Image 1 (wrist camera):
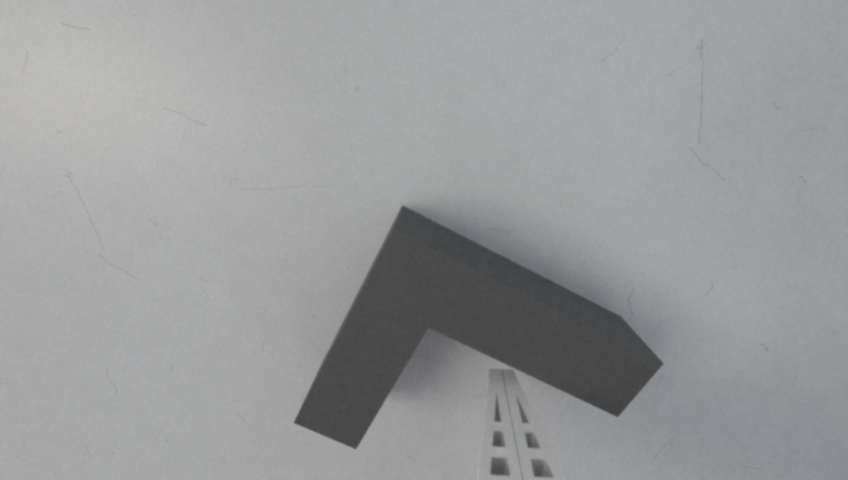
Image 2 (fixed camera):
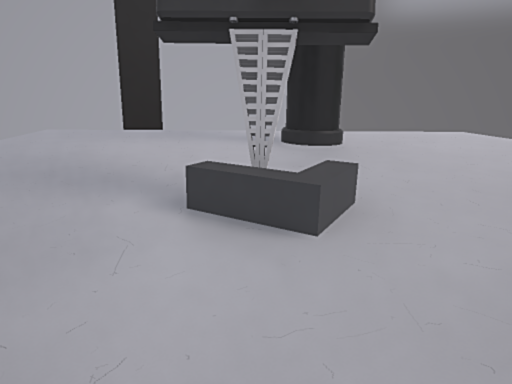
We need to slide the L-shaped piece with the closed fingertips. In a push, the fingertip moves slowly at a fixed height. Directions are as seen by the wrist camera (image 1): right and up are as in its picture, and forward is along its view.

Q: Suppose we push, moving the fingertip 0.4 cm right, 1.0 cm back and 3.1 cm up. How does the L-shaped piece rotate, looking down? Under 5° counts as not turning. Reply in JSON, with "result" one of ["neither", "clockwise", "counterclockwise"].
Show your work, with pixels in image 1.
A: The push goes from [499, 379] to [522, 279].
In image 1, it goes mostly up.
The center of mass is at [451, 323]. Projected to the push's height, it's at [452, 333].
The push's line passes right of the center of mass.
Pushing up, right of the center of mass, turns it counterclockwise.
Answer: {"result": "counterclockwise"}

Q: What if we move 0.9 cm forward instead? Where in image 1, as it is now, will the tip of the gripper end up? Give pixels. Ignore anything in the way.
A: [493, 369]

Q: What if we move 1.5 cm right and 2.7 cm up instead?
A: [551, 289]

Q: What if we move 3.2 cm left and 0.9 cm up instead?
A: [392, 349]

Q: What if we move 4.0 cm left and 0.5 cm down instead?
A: [365, 397]
